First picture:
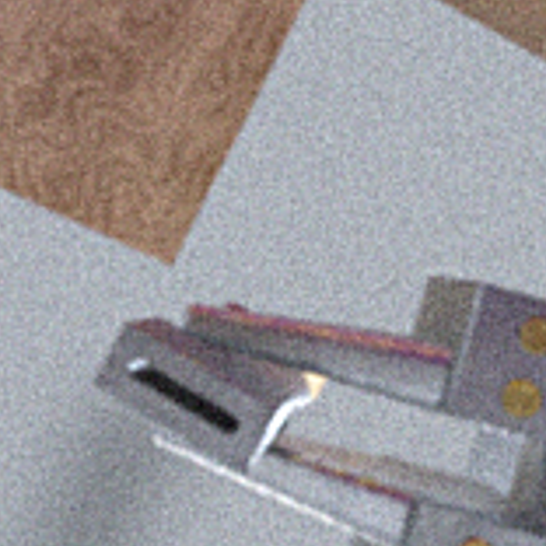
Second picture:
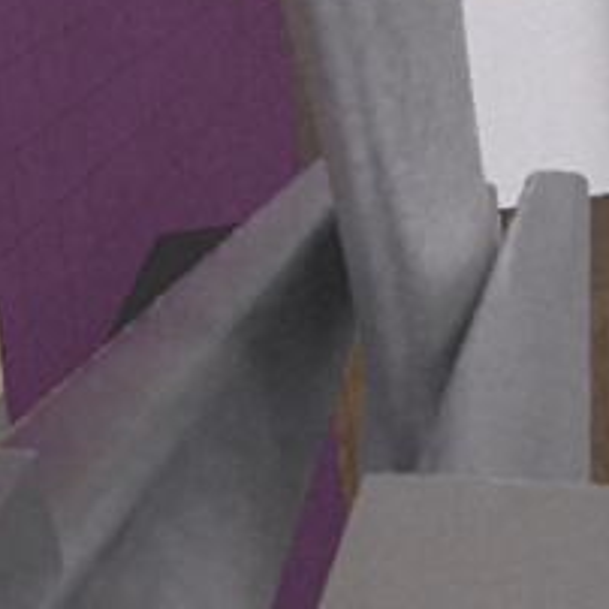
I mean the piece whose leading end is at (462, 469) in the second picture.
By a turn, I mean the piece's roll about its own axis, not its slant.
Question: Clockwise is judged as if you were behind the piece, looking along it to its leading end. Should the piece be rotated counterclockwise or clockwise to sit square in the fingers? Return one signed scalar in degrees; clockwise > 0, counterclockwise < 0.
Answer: 14
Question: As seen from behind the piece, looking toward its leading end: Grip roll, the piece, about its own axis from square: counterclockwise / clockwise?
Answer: counterclockwise
